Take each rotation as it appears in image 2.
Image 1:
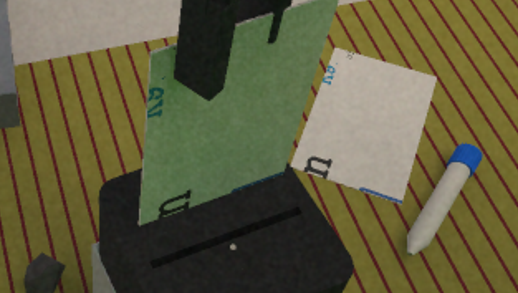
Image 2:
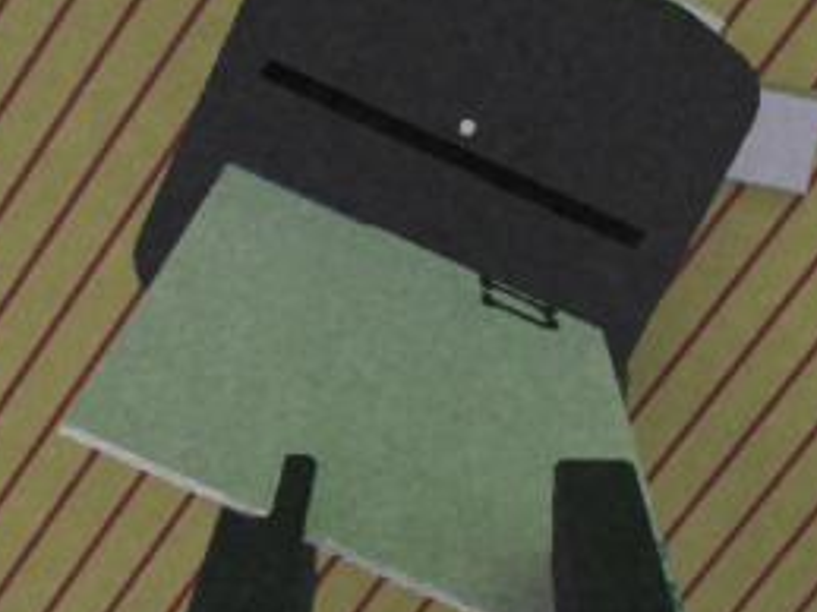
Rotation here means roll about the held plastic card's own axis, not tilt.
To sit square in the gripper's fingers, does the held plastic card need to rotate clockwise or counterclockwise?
counterclockwise
